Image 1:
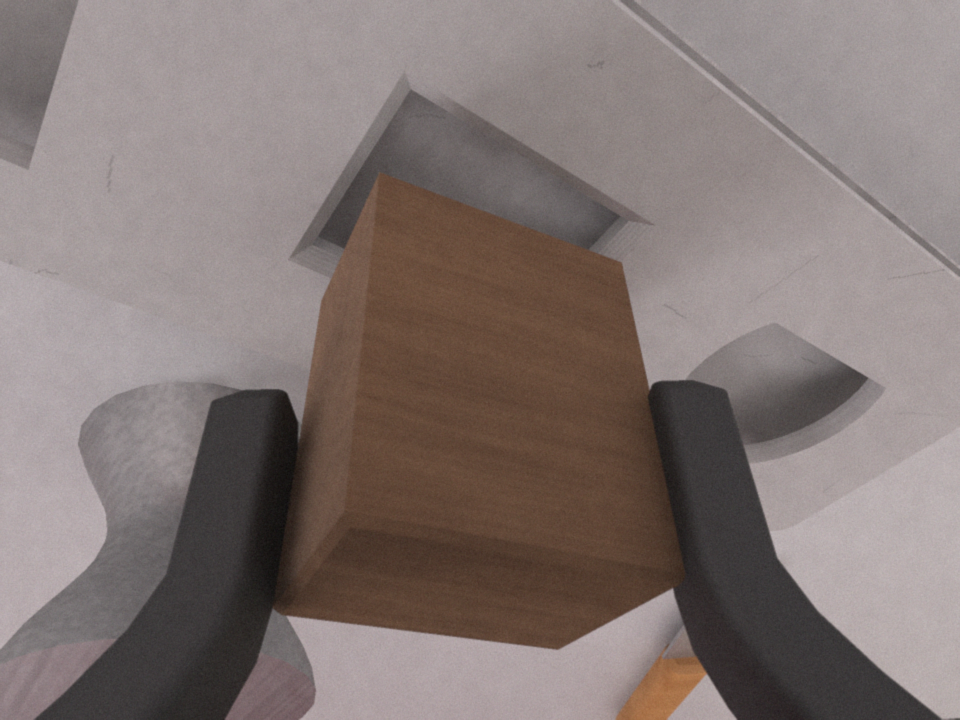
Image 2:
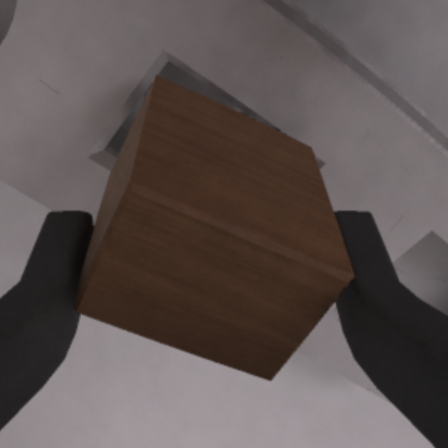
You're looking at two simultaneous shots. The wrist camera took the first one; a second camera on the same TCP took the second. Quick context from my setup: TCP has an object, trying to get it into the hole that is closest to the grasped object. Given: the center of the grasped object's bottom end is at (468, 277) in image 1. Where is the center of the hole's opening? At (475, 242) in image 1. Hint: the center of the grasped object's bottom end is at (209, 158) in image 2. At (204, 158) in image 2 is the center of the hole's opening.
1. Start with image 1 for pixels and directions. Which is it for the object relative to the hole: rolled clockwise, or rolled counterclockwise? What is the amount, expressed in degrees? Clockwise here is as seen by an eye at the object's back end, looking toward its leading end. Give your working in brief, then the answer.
Across its leading end, its midline runs from (354, 240) to (568, 311)
Matched to the hole, that would run from (362, 226) to (557, 321)
So it's rolled about 9° counterclockwise
Answer: Counterclockwise, 9°
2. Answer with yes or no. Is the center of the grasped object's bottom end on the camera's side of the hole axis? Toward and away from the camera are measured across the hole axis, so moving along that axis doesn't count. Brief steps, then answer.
Image 1: leading end at (468, 277), hole at (475, 242)
Image 2: leading end at (209, 158), hole at (204, 158)
Let g be the gap along the axis, d the offset away from image 1's camera, and s the offset to the right in image 1
s ≈ -1.5 mm
In image 1 it looks 3.9 mm out along the axis: 0.6 g + 0.8 d + 0.01 s = 3.9
In image 2 it looks -0.2 mm out along the axis: 0.53 g - 0.81 d + 0.24 s = -0.2
Solving: g = 3.6 mm, d = 2.2 mm
Answer: No
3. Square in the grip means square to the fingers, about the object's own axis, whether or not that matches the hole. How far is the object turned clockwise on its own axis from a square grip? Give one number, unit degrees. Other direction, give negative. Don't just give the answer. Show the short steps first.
Across its leading end, its midline runs from (354, 240) to (568, 311)
Square in the fingers, that would run from (349, 280) to (585, 275)
So it's rolled about 26° clockwise
Answer: +26
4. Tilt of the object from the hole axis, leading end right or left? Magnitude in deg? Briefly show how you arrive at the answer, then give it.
Leading end at (468, 277)
30 mm back along its center line: (473, 510)
If it were straight, that would be at (503, 492)
The difference has a component of 33.7 px left
At about 11.1 px/mm, that's 33.7 / 11.1 = 3.0 mm
Its back end leans asin(3.0 / 30) = 6° that way, so its leading end points right
Answer: Right, 6°
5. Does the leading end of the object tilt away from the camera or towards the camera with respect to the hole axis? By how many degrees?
Towards, 5°
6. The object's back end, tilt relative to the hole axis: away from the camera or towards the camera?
Away
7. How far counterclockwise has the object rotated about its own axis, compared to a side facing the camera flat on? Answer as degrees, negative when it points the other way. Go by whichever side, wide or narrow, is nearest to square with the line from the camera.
-26
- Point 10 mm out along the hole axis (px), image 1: (485, 297)
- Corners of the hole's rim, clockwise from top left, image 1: (411, 97), (633, 230), (520, 346), (311, 254)
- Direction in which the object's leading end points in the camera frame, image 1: [-0.03, -0.78, 0.62]
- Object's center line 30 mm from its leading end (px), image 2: (209, 258)
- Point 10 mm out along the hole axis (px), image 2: (198, 189)
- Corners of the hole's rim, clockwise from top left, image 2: (166, 64), (310, 164), (235, 238), (101, 155)
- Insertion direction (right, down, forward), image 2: [0.09, -0.66, 0.75]
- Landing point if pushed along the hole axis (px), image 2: (211, 148)
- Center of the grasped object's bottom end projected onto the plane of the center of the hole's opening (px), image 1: (464, 258)
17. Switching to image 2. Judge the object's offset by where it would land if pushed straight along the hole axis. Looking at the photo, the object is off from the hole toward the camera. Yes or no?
Yes
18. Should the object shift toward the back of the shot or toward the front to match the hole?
Toward the back
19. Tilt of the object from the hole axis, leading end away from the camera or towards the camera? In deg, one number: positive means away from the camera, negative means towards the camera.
+6
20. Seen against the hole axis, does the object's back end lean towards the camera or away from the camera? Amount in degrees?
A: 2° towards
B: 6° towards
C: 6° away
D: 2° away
B
